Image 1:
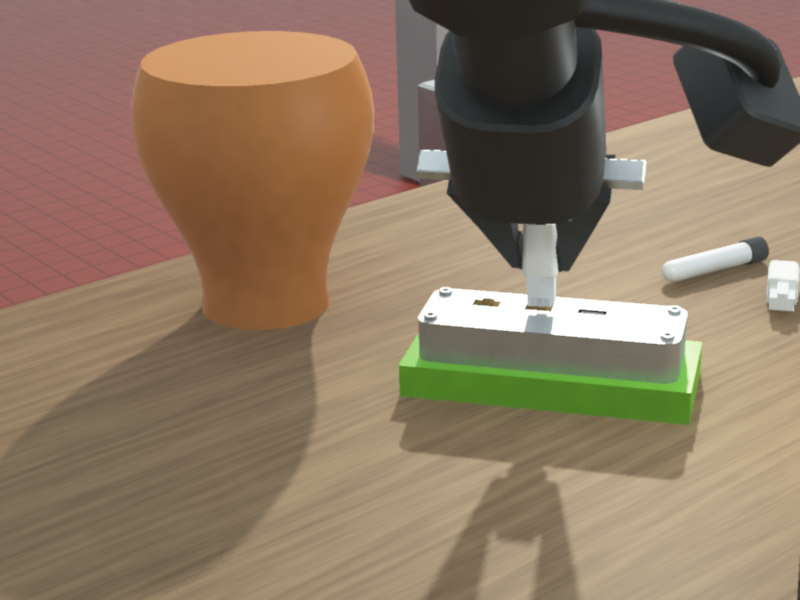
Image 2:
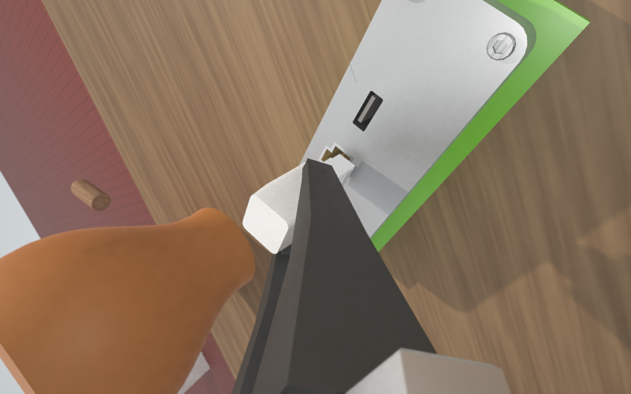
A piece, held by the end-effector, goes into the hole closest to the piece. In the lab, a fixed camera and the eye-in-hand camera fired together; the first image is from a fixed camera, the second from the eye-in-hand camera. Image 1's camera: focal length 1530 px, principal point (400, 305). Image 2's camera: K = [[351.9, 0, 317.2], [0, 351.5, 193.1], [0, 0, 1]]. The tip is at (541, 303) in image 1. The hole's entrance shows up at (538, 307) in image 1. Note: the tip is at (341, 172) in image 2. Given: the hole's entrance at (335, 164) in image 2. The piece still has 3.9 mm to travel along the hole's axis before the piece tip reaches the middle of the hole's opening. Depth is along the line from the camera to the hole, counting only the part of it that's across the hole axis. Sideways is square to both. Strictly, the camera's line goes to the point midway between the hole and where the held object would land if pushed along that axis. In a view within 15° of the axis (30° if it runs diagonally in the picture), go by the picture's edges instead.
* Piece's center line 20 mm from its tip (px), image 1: (541, 260)
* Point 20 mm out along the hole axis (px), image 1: (539, 264)
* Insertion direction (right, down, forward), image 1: [0.03, 0.91, 0.40]
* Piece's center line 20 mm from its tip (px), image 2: (306, 196)
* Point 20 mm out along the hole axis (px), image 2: (301, 185)
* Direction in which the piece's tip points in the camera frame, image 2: [0.57, -0.40, 0.72]
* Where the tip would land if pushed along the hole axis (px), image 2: (346, 168)
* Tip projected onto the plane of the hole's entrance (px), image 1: (541, 311)
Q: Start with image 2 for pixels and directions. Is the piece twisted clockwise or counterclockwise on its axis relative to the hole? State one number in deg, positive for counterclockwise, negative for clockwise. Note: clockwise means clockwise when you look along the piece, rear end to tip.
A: 3.2
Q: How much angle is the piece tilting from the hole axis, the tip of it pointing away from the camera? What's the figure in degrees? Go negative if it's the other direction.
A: -0.6
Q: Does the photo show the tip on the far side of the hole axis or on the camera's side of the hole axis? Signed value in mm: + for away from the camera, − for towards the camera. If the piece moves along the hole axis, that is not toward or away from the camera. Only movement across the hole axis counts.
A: -3.2
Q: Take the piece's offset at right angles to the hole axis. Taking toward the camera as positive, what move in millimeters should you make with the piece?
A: -3.2 mm
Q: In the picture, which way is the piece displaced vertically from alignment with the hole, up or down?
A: Down
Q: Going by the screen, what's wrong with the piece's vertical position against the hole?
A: It's low
